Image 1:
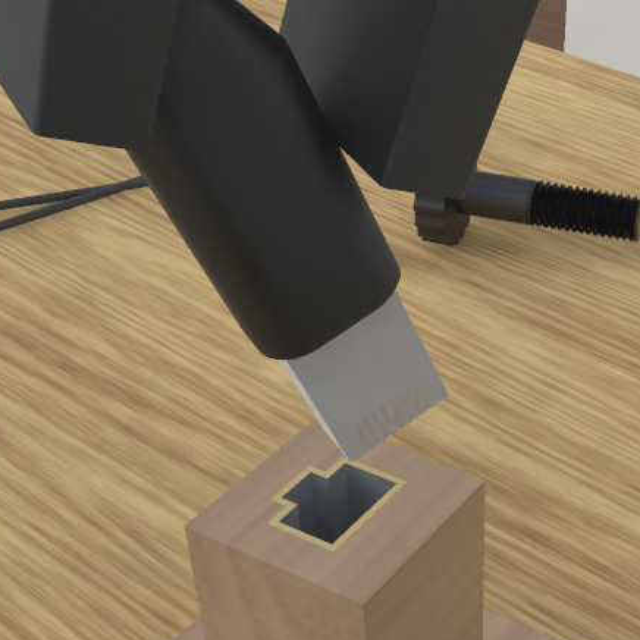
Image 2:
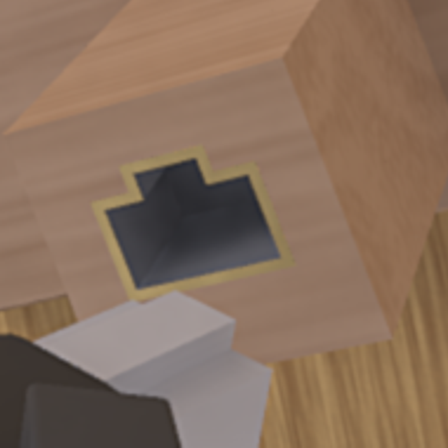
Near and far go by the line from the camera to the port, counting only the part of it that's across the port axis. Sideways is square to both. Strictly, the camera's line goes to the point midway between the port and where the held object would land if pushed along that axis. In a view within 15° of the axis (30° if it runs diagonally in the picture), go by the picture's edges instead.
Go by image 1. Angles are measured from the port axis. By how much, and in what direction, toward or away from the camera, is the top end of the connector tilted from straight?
7° toward the camera

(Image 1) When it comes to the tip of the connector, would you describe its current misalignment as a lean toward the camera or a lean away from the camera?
Away

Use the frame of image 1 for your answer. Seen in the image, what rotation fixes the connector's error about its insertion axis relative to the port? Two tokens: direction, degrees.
anticlockwise 30

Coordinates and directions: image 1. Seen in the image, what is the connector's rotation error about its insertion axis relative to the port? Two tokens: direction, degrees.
clockwise 30

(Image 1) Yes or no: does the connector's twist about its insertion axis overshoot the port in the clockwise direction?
Yes

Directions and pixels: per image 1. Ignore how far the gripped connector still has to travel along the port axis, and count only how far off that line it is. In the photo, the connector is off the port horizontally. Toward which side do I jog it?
The left side

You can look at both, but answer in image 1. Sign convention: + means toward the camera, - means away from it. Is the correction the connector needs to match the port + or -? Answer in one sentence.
The correction is -.

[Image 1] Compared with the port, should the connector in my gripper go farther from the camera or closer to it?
It should go farther from the camera.

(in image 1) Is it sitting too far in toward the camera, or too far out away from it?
Too far in toward the camera

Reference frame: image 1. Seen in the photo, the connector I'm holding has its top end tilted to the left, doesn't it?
Yes

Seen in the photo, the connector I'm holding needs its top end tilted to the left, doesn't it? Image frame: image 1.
No
